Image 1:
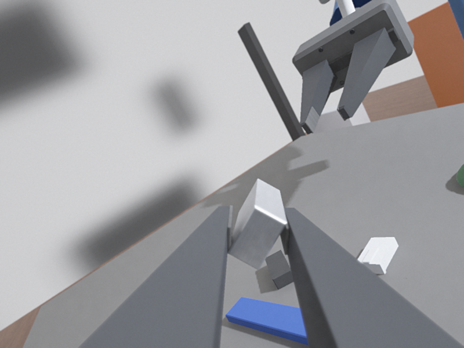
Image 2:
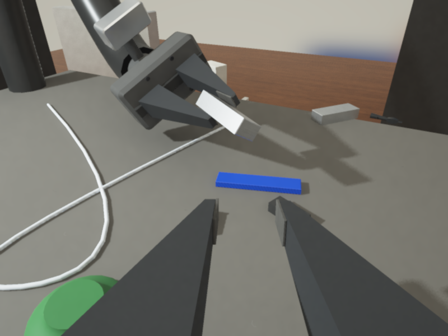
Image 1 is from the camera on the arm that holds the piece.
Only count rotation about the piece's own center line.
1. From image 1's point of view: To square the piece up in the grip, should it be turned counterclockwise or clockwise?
Counterclockwise

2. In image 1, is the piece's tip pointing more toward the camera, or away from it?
Away

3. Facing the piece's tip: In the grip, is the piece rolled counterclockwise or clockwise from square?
Counterclockwise
